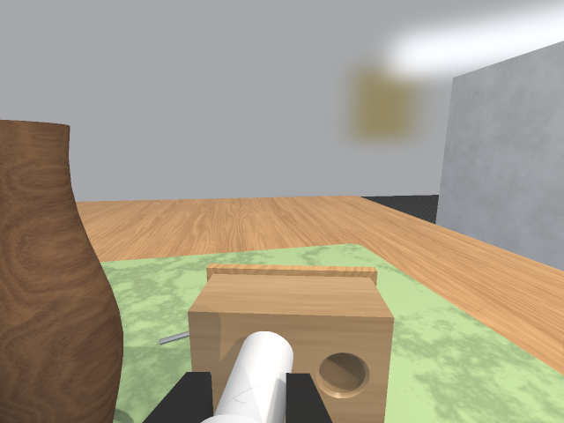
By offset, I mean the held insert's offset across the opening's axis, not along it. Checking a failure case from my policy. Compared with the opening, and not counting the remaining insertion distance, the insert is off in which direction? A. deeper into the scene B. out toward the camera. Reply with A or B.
B
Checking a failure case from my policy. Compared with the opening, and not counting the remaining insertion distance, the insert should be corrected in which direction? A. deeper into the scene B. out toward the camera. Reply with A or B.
A
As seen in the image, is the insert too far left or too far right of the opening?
Too far left
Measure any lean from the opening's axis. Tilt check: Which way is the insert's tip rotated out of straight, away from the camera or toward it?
The tip is rotated 2° toward the camera.
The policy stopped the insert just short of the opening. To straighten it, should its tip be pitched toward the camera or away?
Its tip should be pitched away from the camera.
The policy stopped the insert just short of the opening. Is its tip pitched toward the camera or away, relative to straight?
Its tip is pitched toward the camera.
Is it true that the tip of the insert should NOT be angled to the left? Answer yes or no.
no
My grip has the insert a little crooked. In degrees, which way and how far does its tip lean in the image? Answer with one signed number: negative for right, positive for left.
-6°
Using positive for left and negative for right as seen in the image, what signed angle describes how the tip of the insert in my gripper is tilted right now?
-6°
